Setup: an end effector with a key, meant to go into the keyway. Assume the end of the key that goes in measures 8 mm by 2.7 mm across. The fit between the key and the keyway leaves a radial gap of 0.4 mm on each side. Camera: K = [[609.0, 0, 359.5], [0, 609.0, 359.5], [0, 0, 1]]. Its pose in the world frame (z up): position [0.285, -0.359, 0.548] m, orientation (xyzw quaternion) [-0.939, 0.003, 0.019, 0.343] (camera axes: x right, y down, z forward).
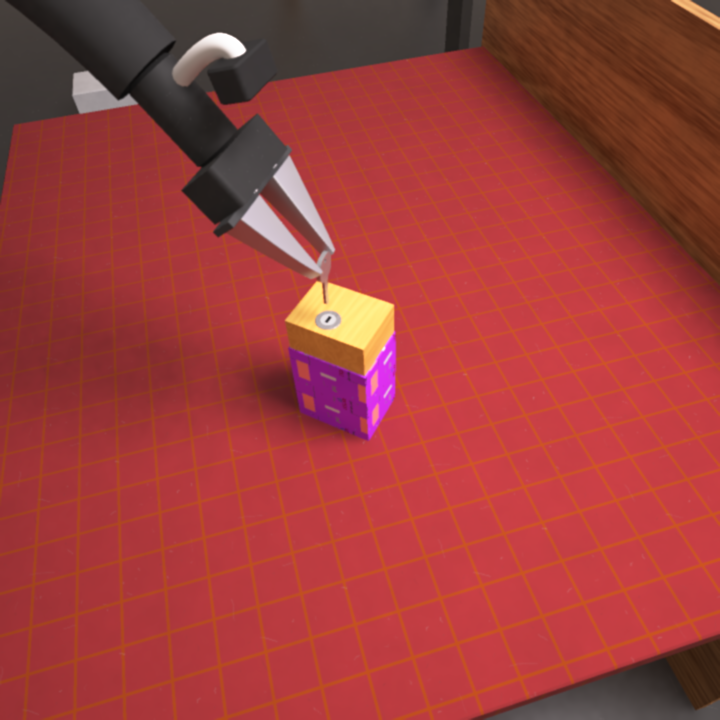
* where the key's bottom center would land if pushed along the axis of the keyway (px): [328, 318]
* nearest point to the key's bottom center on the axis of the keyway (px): [326, 304]
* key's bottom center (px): [326, 303]
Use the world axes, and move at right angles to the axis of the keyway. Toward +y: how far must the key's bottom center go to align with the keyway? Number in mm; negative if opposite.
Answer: -1.5
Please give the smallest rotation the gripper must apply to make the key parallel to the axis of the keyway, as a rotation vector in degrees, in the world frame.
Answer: [-1, -1, 0]
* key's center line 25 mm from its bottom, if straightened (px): [324, 282]
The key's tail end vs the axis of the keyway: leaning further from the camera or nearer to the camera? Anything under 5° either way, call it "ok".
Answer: ok
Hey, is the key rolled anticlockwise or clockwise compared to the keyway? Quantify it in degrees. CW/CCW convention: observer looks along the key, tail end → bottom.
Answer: Can't tell exactly from this view: somewhere between 4° anticlockwise and 41° anticlockwise. A closer look or another angle would help.
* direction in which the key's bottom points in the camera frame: [0.02, 0.63, 0.78]
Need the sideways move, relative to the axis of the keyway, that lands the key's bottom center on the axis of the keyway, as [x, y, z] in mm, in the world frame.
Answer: [-0.3, -1.5, 0.0]
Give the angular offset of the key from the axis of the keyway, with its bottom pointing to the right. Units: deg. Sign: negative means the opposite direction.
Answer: -1
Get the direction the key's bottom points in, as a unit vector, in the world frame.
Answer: [-0.02, 0.02, -1.00]
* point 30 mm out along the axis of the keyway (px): [325, 295]
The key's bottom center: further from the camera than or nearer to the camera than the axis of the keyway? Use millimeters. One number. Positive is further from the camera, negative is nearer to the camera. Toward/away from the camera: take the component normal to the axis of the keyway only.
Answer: 1.4
